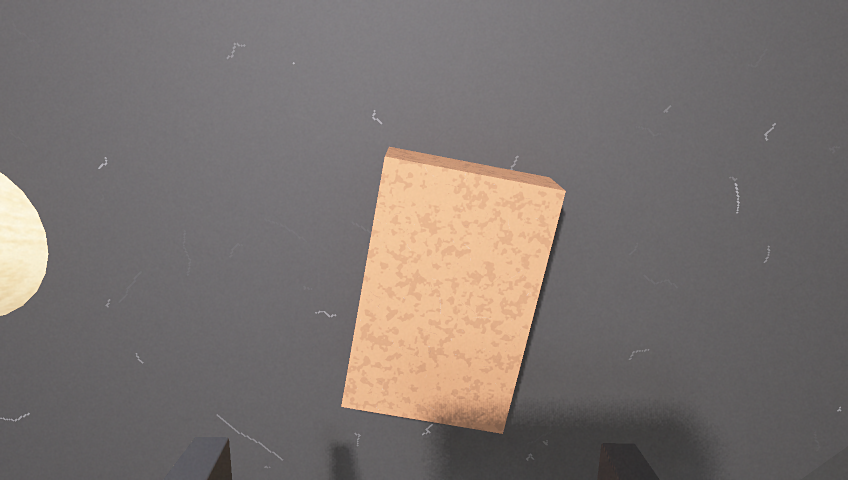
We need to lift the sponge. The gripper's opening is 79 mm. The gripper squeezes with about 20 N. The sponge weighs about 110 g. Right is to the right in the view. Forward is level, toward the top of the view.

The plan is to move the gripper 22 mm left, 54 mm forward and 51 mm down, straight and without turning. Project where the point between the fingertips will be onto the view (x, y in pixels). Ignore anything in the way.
(335, 184)

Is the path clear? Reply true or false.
true

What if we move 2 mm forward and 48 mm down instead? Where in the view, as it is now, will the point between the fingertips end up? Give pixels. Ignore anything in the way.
(416, 360)
